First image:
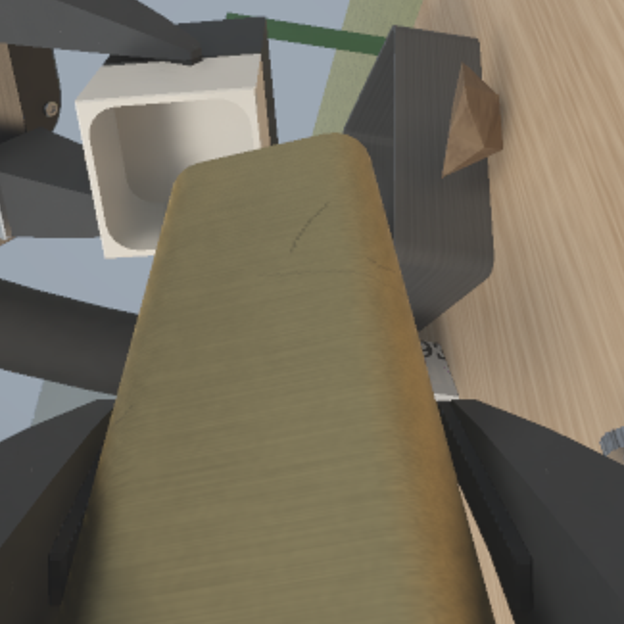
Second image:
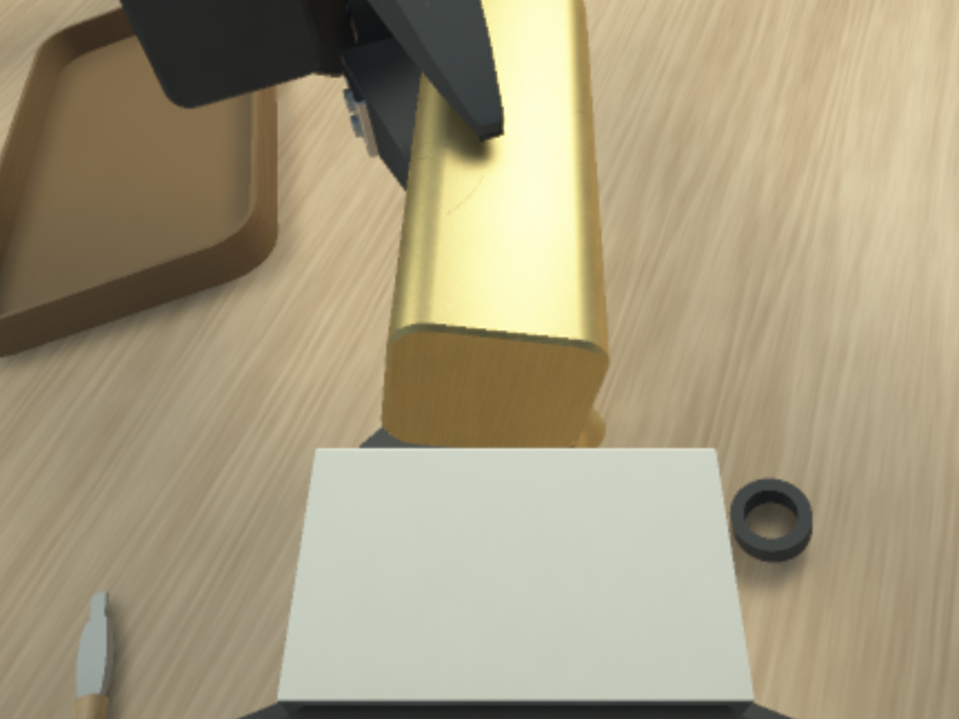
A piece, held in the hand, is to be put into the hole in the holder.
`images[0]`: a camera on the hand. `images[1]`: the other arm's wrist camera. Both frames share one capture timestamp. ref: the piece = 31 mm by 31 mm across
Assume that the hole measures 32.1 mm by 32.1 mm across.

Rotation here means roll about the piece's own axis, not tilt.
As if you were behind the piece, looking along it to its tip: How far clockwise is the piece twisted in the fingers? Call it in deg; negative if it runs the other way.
-13
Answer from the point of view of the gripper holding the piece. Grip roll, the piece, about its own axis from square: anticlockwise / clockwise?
anticlockwise
